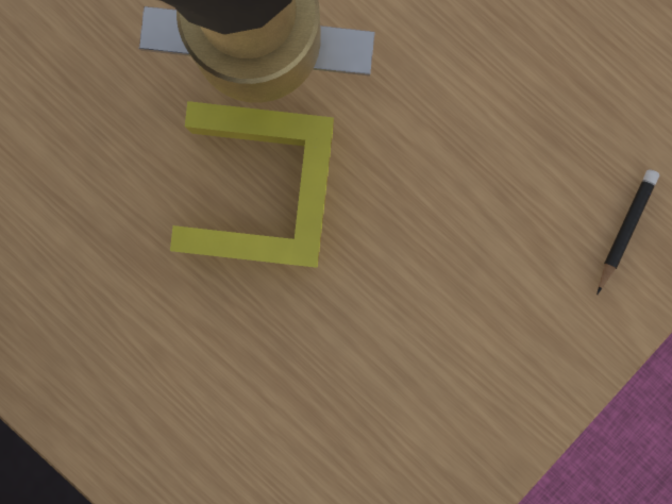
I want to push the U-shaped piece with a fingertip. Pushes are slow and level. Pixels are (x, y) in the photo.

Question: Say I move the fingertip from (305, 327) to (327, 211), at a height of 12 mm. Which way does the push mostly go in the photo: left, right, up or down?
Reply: up

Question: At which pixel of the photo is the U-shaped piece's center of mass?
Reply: (268, 187)

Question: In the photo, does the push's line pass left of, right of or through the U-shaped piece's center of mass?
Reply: Right of it

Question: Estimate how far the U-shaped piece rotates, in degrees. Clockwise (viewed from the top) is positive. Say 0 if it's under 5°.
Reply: -19
